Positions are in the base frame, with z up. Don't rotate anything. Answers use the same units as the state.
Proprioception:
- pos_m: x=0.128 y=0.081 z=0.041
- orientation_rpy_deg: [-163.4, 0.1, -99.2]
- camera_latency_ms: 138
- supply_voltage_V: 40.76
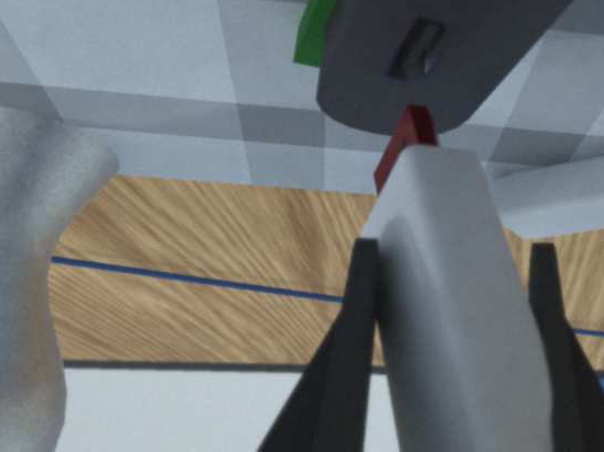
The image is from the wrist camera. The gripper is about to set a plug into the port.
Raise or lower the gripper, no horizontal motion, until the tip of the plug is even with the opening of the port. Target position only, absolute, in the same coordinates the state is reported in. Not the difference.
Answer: x=0.128 y=0.081 z=0.034

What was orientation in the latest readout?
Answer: [-163.4, 0.1, -99.2]
